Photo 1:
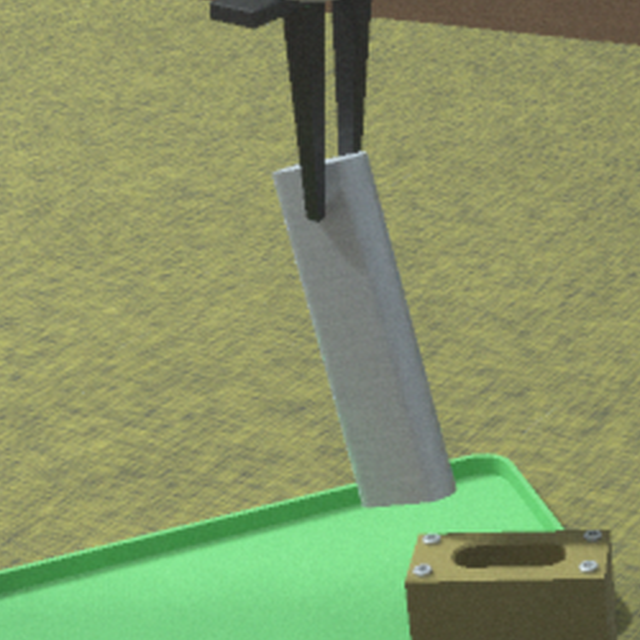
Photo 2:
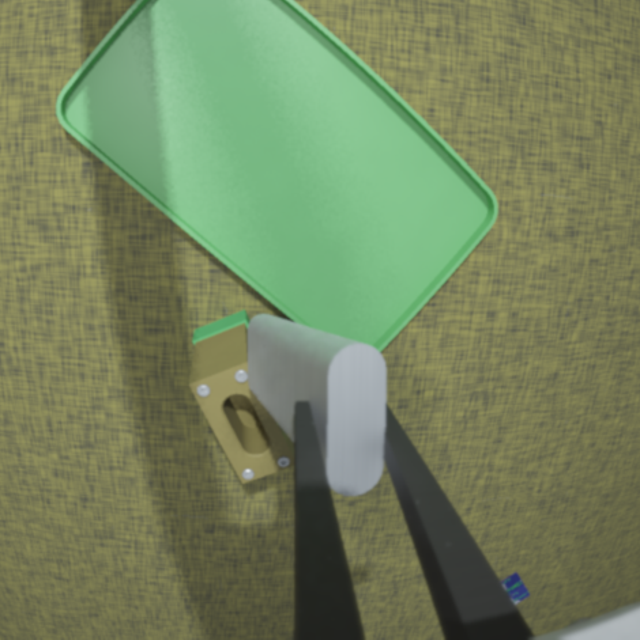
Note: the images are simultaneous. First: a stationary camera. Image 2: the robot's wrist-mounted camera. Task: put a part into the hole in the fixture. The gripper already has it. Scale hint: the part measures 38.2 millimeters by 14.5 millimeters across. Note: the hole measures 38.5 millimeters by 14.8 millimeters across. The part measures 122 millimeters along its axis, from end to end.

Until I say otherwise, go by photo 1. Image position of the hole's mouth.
(510, 553)
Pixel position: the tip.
(409, 497)
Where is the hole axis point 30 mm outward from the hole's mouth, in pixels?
(503, 476)
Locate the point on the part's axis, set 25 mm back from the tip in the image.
(391, 430)
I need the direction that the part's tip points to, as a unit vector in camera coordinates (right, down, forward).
[0.24, 0.96, 0.13]
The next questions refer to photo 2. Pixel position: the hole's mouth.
(246, 426)
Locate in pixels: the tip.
(263, 355)
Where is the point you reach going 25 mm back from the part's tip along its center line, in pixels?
(274, 363)
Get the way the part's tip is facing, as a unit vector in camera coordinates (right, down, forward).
[-0.13, 0.09, 0.99]
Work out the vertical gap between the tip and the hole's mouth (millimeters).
8.9 mm
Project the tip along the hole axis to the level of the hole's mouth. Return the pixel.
(262, 347)
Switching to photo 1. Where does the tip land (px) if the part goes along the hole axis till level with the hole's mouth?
(411, 520)
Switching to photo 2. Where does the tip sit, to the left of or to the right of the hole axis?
right
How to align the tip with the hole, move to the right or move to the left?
left
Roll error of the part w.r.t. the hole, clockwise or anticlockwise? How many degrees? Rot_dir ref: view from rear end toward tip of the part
clockwise, 24°
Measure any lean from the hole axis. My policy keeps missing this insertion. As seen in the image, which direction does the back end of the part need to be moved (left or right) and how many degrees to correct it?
Left, 8 degrees
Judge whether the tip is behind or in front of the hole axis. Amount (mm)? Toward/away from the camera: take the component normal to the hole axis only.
in front, 43.1 mm
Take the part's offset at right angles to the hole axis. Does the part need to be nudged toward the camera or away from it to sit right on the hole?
Away from it
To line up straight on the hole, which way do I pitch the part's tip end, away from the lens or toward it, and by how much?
Toward the lens, 15°
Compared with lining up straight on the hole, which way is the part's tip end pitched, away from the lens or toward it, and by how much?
Away from the lens, 15°
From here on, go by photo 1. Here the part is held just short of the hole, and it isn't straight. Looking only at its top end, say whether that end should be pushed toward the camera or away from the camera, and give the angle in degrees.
Toward the camera, 15°
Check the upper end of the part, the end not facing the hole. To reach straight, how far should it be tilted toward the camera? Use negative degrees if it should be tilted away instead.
15°
